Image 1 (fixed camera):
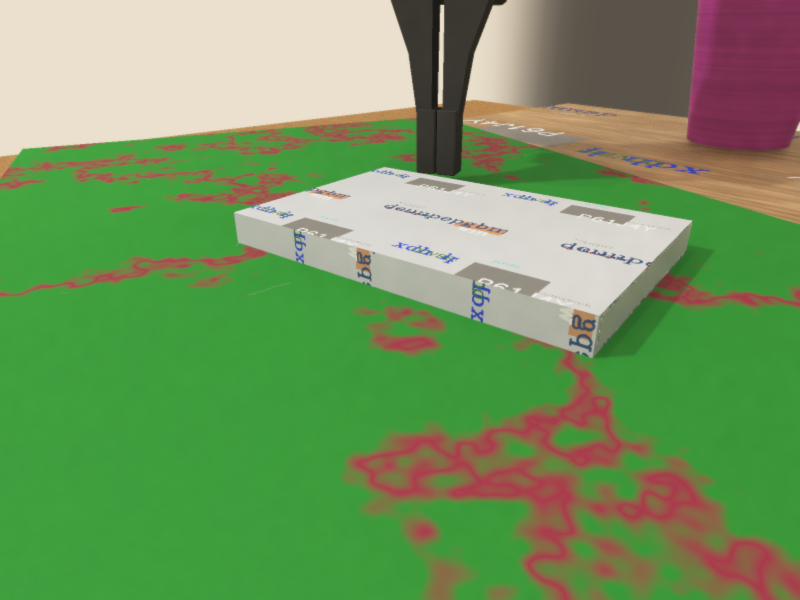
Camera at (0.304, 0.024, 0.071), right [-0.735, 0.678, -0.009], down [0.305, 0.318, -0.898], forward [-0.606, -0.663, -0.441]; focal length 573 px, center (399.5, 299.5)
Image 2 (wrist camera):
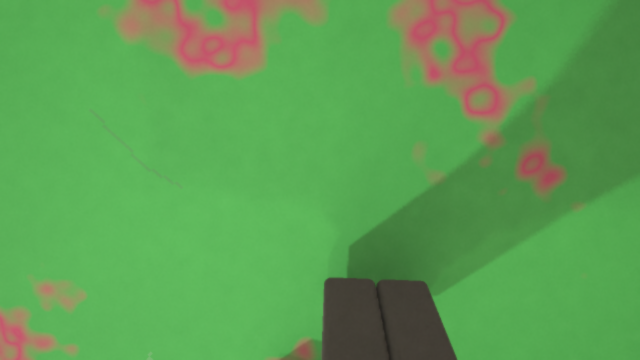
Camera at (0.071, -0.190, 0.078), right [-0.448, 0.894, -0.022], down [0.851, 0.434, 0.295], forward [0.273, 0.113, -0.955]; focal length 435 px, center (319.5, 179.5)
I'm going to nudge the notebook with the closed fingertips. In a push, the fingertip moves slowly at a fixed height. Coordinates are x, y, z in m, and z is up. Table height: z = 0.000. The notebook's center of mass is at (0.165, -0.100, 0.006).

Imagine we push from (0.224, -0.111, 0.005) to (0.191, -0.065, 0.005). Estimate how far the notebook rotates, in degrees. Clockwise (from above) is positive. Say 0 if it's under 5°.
-12
